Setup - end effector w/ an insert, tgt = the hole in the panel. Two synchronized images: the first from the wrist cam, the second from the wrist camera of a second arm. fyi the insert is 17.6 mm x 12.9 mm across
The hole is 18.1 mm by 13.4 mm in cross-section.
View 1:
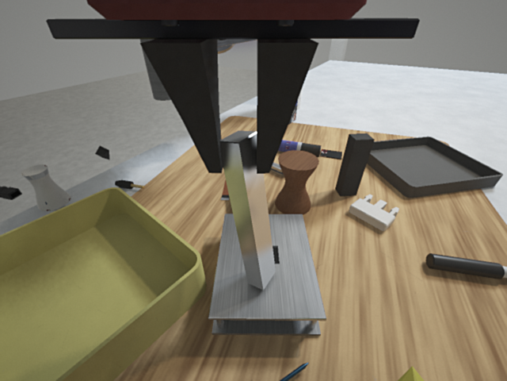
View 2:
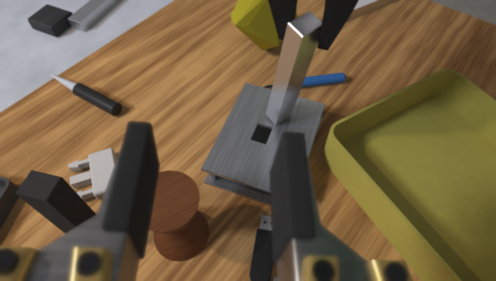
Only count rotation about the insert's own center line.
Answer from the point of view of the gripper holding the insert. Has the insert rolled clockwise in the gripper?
yes
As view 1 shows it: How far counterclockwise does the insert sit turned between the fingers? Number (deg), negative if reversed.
-32
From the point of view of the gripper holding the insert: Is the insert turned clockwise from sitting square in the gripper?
yes
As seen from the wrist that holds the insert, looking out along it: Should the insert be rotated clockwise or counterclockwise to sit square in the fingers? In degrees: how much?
counterclockwise, 32°
